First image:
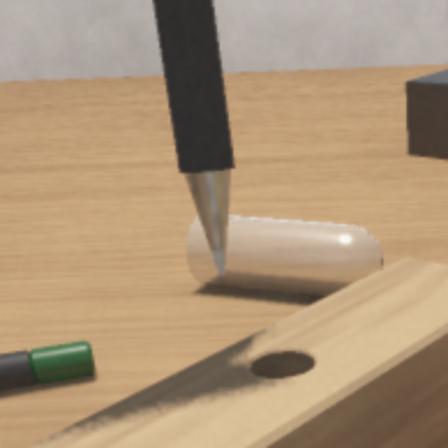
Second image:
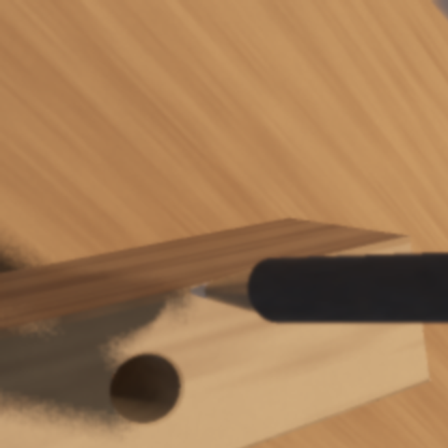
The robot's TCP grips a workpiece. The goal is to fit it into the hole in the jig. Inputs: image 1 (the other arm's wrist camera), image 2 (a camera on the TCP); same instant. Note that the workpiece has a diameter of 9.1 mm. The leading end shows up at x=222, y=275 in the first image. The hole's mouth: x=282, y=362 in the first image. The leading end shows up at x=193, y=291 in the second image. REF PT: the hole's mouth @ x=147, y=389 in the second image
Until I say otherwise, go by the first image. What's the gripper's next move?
Tilt the workpiece's rear end 9.0 deg nearer to the camera, pivoting on its leading end. Shift the workpiece 8.1 mm to the right and 14.2 mm nearer to the camera. Then slide it straight in.
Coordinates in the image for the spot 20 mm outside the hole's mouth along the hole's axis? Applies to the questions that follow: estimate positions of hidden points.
x=269, y=245
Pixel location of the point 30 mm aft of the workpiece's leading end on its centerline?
x=195, y=86
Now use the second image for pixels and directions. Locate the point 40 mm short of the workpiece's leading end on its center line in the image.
x=397, y=288
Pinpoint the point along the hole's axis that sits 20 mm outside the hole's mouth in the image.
x=227, y=412
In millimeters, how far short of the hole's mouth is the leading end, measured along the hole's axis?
11.0 mm
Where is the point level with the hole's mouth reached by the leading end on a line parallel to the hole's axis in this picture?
x=149, y=282
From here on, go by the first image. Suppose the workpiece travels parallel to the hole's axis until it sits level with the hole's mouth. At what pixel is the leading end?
x=230, y=334
